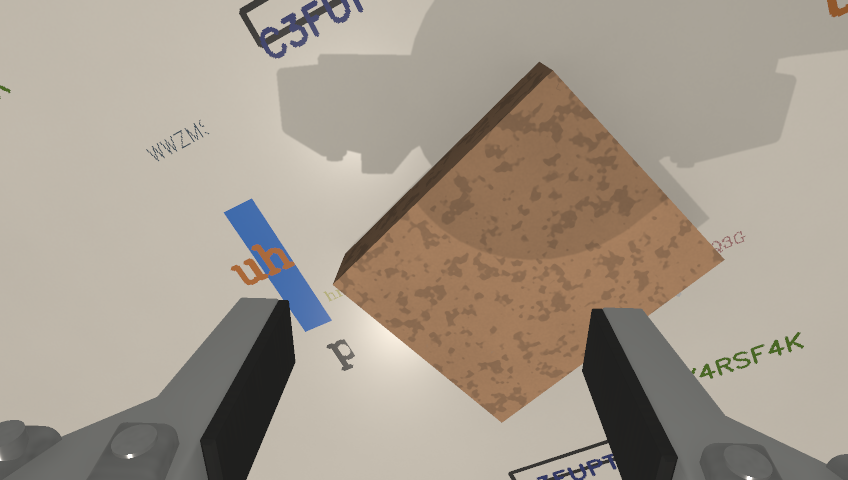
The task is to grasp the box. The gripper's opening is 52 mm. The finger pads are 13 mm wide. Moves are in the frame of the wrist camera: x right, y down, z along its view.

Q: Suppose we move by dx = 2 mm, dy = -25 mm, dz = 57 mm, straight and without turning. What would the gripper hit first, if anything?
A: The box

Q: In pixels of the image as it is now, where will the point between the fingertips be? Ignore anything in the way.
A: (441, 210)

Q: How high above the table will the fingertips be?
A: 9 mm
